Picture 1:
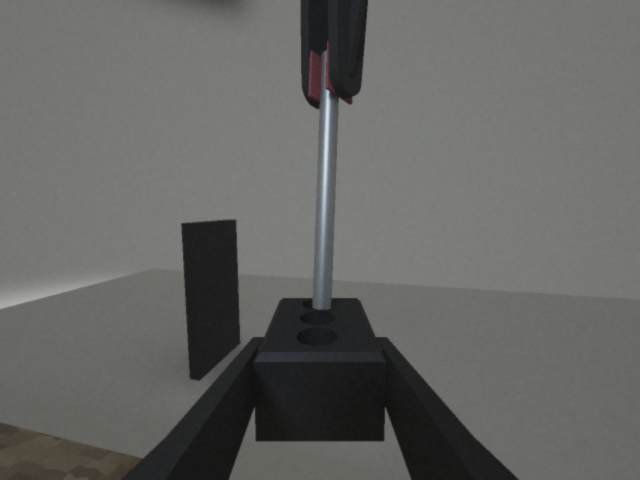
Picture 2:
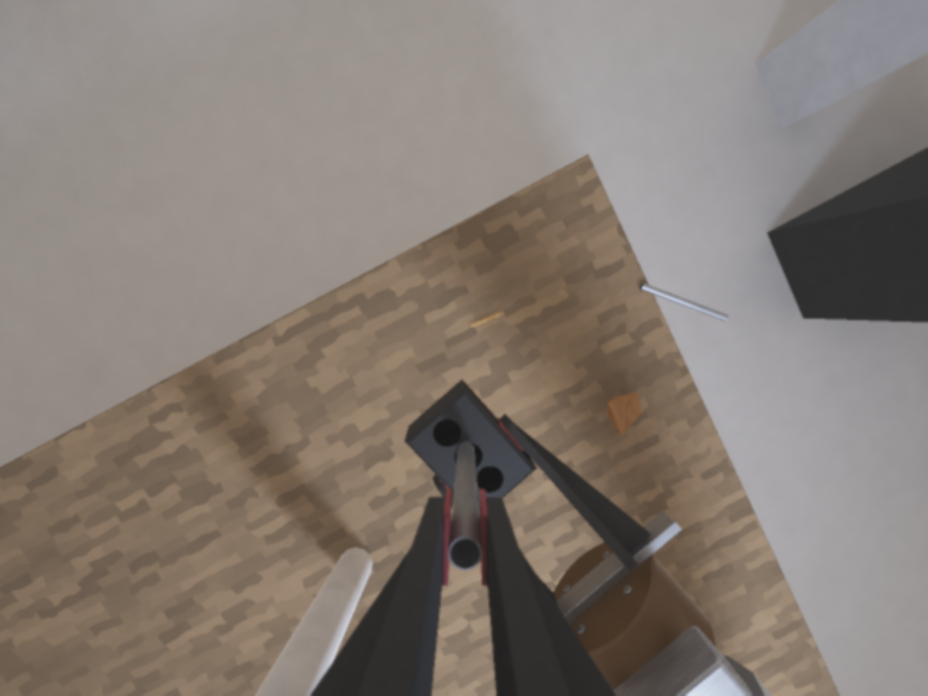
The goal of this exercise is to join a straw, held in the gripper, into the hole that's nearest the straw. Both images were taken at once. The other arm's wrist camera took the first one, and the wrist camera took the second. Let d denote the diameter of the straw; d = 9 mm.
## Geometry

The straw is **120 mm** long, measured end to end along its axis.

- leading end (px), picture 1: [321, 307]
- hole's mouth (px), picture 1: [317, 317]
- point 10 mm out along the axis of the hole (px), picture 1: [317, 296]
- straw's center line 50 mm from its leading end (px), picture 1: [325, 201]
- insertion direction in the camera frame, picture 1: [0.00, 0.99, 0.12]
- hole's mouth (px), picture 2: [468, 456]
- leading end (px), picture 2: [466, 449]
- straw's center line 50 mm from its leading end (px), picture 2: [465, 476]
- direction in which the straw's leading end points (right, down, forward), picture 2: [0.01, 0.02, 1.00]
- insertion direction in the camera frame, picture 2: [-0.05, -0.10, 0.99]
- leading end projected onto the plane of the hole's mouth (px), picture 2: [465, 447]
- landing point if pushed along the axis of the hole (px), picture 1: [321, 313]
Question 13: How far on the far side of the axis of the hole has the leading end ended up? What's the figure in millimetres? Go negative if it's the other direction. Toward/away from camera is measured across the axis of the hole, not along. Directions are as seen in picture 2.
-5
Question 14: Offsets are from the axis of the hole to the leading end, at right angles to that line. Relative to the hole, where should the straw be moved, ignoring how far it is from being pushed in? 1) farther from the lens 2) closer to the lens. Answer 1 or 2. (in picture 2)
1
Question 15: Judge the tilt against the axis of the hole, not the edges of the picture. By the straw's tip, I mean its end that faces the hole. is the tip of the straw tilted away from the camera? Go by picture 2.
yes
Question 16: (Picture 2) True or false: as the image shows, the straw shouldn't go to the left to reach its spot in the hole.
True
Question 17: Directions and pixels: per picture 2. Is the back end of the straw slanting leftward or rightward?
It slants leftward.
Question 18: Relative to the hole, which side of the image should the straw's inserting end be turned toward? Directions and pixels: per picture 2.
Left
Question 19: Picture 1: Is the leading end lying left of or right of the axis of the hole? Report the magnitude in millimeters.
right, 2 mm
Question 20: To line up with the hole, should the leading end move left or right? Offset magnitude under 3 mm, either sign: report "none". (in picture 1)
none
